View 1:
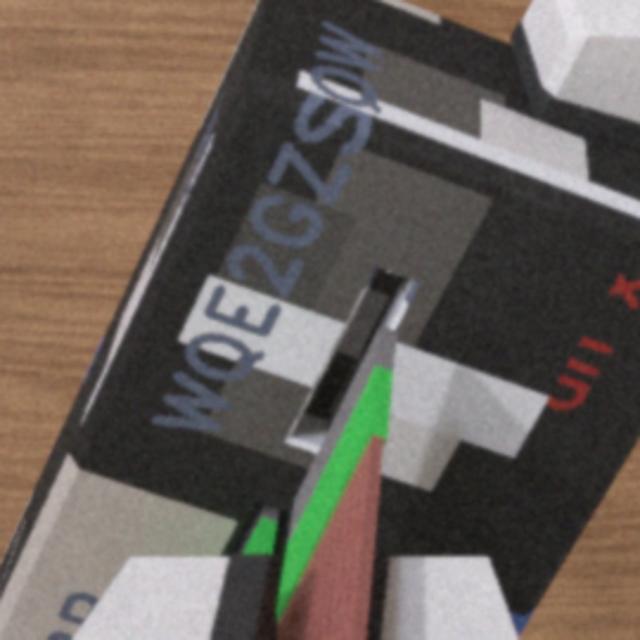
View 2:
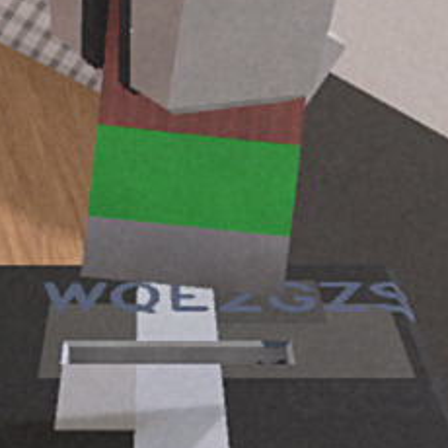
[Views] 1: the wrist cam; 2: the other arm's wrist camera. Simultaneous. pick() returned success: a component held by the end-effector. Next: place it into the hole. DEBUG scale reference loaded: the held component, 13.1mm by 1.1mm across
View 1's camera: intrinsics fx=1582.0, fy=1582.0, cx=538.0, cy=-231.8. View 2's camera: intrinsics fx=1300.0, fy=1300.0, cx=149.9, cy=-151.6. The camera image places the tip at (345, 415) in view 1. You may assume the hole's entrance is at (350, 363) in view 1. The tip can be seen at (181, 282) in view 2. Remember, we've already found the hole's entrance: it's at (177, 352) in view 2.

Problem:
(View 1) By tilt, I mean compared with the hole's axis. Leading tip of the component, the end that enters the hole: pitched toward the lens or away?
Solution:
Away
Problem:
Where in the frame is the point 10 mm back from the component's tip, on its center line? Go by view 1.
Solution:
(330, 532)
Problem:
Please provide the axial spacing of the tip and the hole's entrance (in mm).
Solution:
5
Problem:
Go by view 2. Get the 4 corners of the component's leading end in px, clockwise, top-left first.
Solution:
(81, 269), (280, 289), (282, 296), (80, 276)
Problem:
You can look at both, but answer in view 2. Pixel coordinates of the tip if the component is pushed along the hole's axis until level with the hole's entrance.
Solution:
(181, 352)
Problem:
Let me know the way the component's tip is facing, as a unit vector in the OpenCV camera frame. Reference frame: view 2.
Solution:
[-0.11, 0.99, 0.09]
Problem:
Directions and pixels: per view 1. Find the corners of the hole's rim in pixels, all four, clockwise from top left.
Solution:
(378, 270), (414, 283), (325, 452), (290, 440)
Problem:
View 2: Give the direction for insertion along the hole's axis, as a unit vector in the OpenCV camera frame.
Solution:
[0.00, 0.99, 0.13]
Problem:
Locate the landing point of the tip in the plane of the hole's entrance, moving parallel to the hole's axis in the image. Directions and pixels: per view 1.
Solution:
(352, 360)
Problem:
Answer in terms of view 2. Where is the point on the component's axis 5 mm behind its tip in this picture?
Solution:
(189, 208)
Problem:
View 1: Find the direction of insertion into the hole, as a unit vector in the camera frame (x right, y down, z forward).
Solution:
[-0.03, -0.34, 0.94]
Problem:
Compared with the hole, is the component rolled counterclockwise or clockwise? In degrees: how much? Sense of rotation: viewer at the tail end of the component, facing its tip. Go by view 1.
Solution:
0.0°
